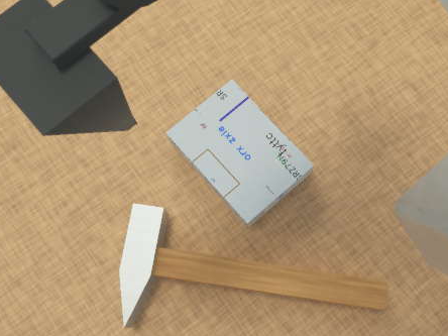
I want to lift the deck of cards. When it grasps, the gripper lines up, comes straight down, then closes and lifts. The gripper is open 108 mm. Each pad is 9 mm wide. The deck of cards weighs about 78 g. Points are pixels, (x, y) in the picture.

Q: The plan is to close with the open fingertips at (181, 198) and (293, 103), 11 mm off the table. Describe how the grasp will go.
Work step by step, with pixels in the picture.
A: Way in: clear.
The fingers overlap it by 7 mm from their tips.
Width at the pads: 62 mm
Once gripped, the pads press on it head-on.
Weight: about 78 g
Center of mass: (239, 152), 2 mm horizontally from the middle of where it's gripped
The pads can hold that.
Answer: It's held firmly, and lifts cleanly.
